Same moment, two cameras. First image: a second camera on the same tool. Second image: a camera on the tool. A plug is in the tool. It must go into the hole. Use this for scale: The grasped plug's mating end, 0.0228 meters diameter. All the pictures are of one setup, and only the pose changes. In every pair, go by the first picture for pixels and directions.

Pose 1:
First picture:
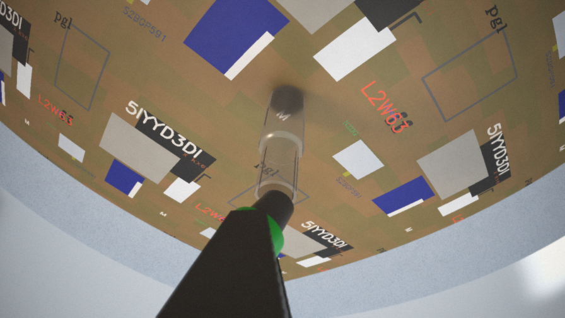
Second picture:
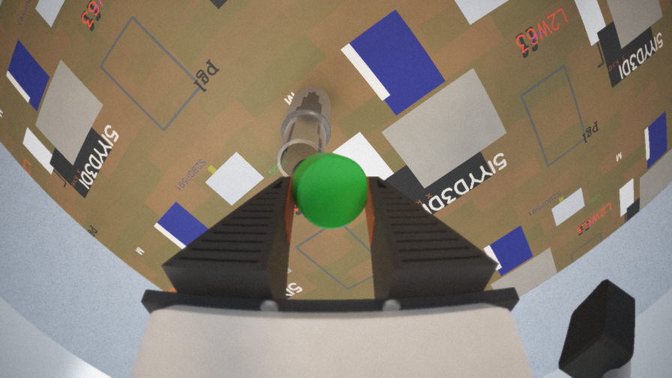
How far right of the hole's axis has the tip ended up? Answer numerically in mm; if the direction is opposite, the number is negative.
2
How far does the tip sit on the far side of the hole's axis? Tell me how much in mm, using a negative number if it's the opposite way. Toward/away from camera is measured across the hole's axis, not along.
-6
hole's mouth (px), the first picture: (275, 195)
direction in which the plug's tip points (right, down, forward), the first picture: [0.42, -0.43, 0.80]

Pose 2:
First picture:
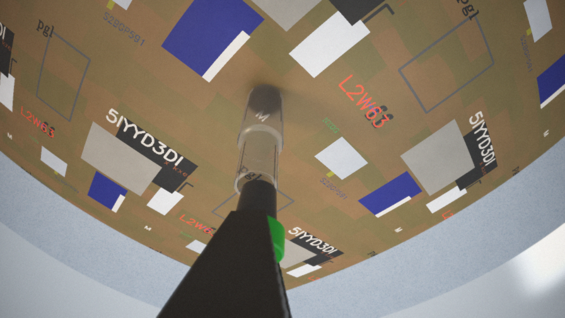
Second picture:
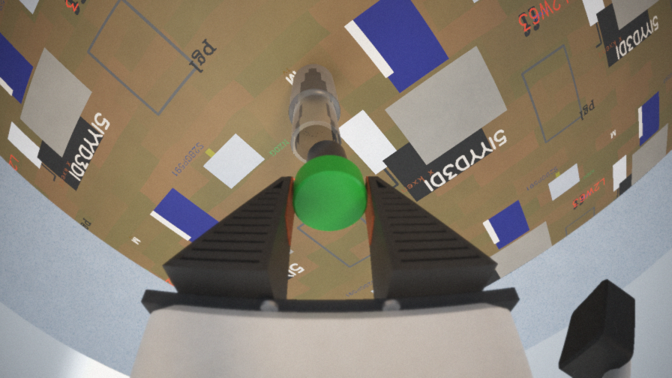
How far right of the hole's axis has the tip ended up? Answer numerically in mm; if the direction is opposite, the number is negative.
2
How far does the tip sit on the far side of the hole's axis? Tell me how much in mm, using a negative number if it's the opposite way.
-6
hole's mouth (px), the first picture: (255, 187)
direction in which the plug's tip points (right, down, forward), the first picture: [0.04, -0.69, 0.72]

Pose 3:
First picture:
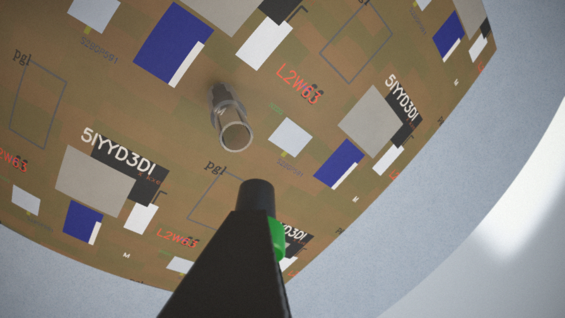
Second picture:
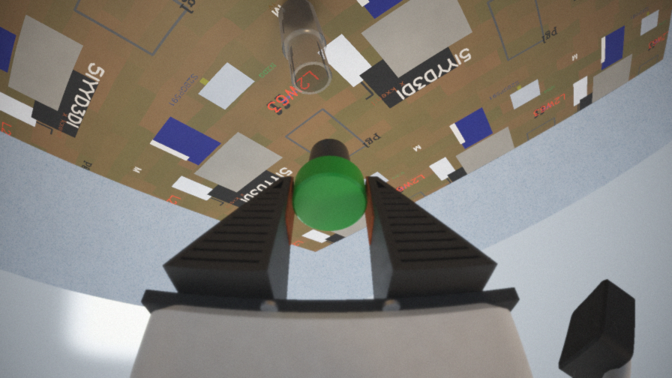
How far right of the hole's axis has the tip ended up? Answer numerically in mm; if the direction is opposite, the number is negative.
0
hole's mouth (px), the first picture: (236, 137)
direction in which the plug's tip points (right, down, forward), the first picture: [0.00, -0.72, 0.69]
